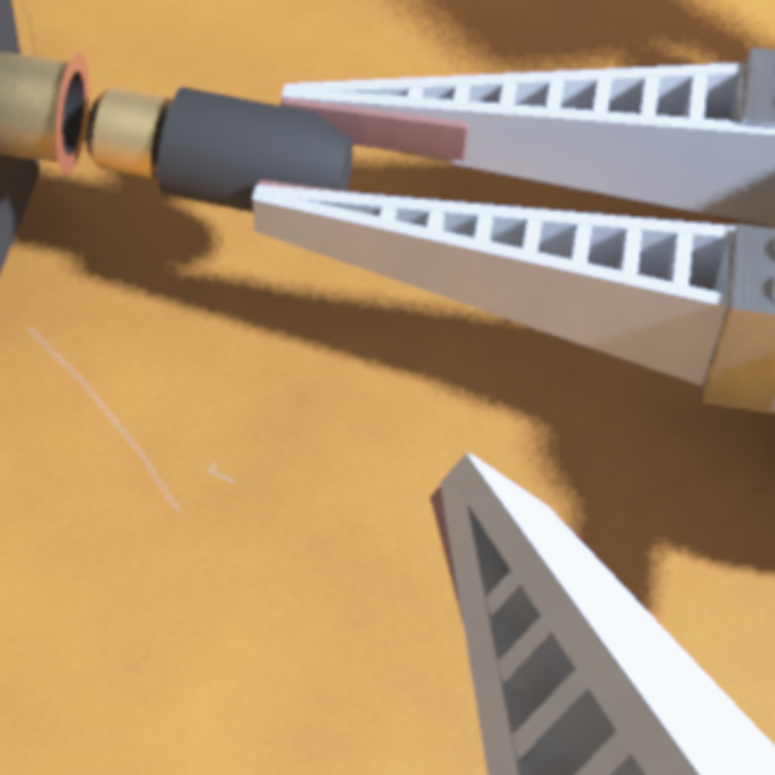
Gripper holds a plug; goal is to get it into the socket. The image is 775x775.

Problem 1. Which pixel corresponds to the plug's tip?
(94, 125)
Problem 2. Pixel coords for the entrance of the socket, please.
(73, 113)
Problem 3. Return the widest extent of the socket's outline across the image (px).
86
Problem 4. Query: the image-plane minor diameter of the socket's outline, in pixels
22
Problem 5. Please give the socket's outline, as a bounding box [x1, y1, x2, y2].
[61, 70, 85, 156]
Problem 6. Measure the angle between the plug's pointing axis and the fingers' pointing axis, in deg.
3
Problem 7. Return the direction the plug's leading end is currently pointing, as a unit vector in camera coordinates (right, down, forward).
[-0.97, -0.22, 0.13]
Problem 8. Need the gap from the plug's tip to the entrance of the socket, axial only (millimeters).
2.0
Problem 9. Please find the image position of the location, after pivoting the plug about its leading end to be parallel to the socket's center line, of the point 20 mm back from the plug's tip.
(209, 141)
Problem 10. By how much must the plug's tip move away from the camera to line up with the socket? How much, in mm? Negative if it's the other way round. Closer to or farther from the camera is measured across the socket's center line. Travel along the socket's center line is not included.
-6.5
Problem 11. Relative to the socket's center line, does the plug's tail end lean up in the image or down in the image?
down
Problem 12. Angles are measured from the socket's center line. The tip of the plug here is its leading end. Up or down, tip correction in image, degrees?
Down 3°
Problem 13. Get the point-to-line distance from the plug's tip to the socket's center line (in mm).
6.7
